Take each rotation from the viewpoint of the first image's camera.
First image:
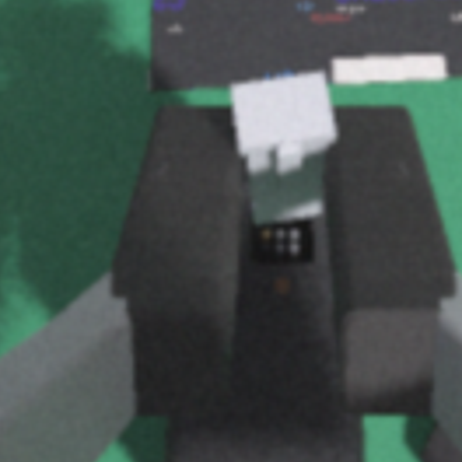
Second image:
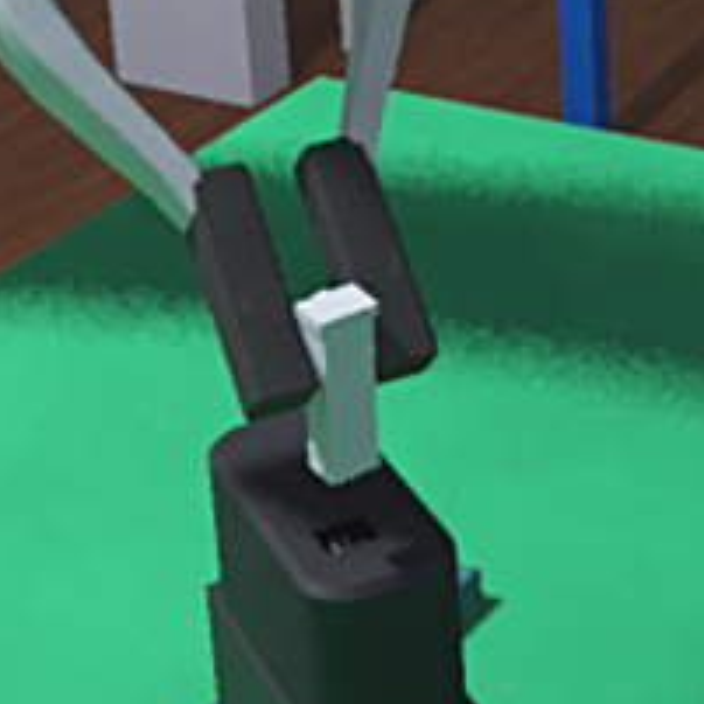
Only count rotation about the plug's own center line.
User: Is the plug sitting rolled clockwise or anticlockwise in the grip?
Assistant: Anticlockwise
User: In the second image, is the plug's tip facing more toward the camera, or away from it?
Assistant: Away
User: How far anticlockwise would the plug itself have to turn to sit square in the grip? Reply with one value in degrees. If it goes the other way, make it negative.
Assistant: -9
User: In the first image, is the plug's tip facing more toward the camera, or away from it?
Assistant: Away
